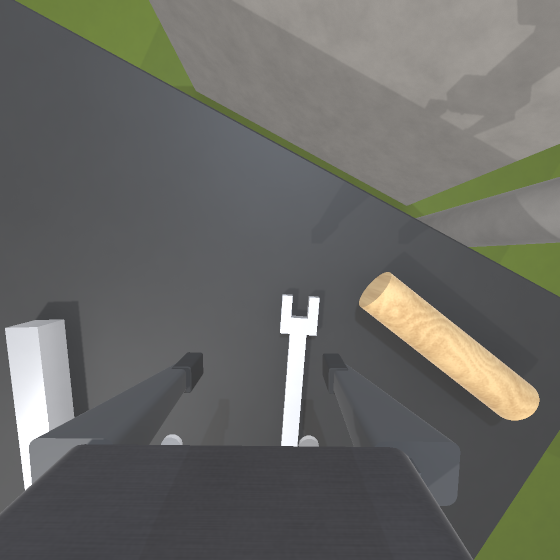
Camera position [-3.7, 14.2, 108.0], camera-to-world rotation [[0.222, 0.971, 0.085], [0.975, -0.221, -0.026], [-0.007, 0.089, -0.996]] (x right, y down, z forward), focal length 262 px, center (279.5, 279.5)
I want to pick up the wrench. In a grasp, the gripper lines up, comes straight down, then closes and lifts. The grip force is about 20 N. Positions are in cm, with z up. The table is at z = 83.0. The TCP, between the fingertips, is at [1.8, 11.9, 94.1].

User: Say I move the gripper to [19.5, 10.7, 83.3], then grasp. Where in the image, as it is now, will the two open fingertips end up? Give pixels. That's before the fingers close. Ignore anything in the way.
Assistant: [267, 486] and [331, 487]

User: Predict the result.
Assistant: The fingers miss it, and close on air.
